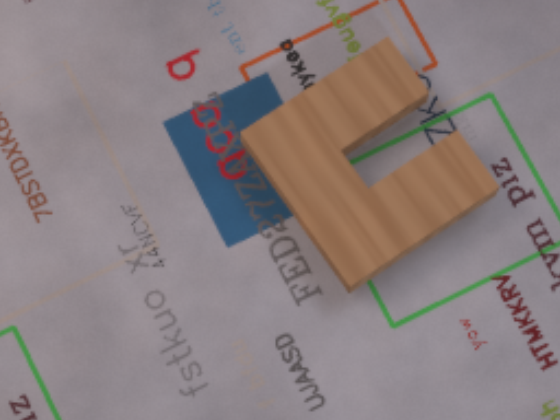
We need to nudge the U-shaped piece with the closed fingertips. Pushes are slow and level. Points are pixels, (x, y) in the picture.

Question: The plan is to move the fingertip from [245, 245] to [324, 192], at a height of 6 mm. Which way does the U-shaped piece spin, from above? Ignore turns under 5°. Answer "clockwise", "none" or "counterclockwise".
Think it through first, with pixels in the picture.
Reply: In the picture, it goes mostly right.
The center of mass is at [363, 167].
The push's line passes through the center of mass.
Pushing right, through the center of mass, slides it with almost no turn.
Answer: none
